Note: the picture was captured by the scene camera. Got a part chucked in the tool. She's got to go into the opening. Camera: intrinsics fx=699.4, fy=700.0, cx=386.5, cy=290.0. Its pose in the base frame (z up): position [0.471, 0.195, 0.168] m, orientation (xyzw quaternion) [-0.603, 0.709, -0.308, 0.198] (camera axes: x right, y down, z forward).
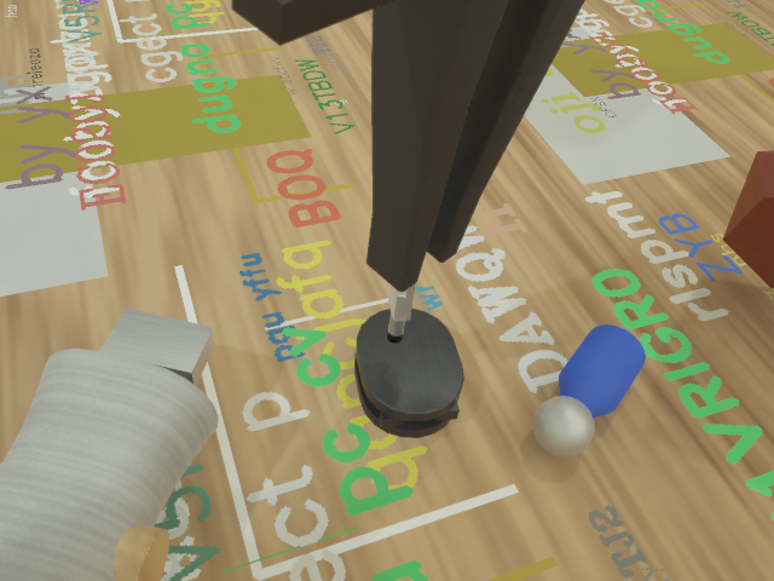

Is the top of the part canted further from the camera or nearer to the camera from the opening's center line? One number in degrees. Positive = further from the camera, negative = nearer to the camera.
0
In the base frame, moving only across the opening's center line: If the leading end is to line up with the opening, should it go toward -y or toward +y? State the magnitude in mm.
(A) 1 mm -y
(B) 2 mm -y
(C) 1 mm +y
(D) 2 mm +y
B
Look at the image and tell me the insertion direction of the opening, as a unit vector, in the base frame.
[0.00, 0.00, -1.00]
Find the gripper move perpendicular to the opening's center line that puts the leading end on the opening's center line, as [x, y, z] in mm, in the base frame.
[6.2, -2.0, 0.0]
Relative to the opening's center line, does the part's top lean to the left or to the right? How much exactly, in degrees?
0°
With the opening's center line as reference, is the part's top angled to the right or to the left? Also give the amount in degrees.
0°
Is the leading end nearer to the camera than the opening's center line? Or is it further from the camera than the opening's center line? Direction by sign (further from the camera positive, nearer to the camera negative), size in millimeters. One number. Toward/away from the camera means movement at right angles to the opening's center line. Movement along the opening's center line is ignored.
-7
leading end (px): (396, 330)
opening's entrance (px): (394, 337)
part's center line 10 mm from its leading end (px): (399, 306)
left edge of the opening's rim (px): (386, 335)
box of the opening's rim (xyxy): [386, 331, 402, 343]
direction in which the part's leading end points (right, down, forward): [-0.09, 0.68, 0.73]
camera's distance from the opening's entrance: 20.1 cm
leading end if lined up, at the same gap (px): (398, 312)
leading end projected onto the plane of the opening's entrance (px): (392, 355)
